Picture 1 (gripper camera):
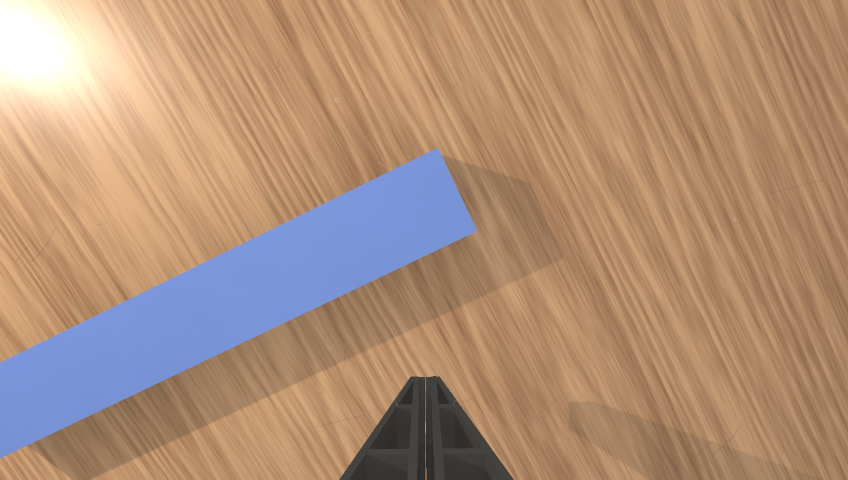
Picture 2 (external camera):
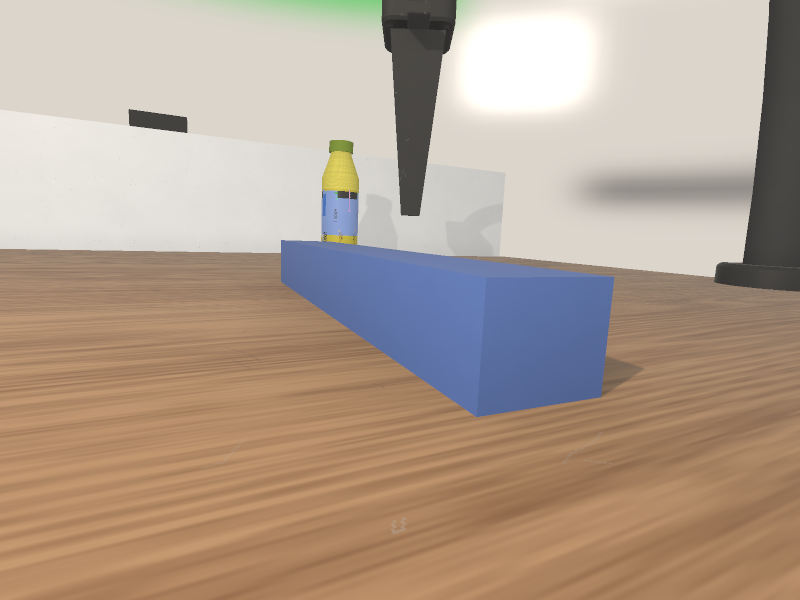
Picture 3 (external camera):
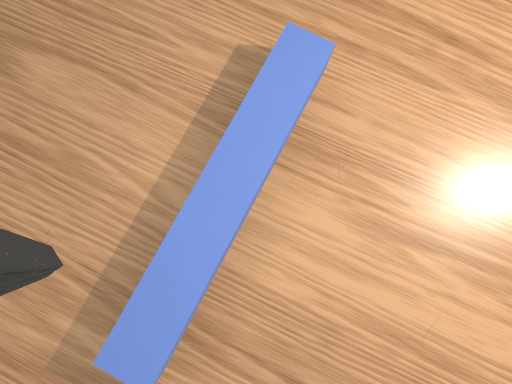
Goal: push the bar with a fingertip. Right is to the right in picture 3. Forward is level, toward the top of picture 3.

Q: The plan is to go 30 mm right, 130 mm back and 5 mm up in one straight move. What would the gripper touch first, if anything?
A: Nothing
